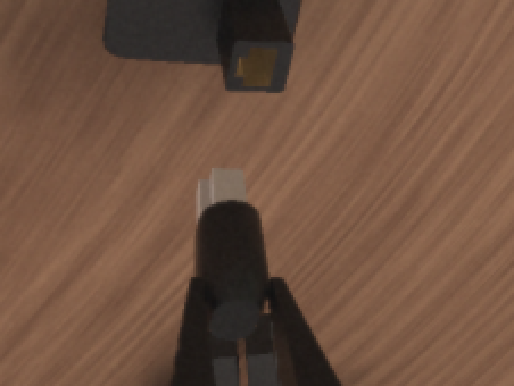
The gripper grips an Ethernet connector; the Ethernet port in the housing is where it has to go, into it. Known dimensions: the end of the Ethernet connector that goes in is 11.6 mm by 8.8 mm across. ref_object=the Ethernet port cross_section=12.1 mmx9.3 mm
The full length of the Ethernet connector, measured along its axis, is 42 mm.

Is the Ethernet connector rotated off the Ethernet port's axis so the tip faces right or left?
Right
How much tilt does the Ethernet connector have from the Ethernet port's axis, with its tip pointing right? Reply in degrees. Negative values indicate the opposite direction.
2
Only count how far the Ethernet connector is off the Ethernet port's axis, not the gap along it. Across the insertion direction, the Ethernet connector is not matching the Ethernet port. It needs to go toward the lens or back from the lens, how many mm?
Toward the lens, 6.2 mm.
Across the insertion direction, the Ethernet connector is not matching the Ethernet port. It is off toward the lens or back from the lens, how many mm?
Back from the lens, 6.2 mm.
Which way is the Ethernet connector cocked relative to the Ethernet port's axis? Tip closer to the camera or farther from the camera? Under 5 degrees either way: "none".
Farther
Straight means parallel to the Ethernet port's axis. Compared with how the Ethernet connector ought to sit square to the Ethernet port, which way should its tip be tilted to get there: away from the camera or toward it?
Toward it
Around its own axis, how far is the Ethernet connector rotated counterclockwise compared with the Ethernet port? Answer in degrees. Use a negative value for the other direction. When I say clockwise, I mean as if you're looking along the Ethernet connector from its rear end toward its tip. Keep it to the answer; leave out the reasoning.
0
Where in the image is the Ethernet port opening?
(259, 67)
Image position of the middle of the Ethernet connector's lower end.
(223, 188)
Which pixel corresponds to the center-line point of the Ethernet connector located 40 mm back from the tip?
(233, 313)
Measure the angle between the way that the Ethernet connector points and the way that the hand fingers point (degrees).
6 degrees
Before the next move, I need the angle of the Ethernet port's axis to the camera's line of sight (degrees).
36 degrees
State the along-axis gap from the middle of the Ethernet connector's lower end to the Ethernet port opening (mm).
35.3 mm
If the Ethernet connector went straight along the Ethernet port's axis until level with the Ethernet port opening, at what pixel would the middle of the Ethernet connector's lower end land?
(209, 97)
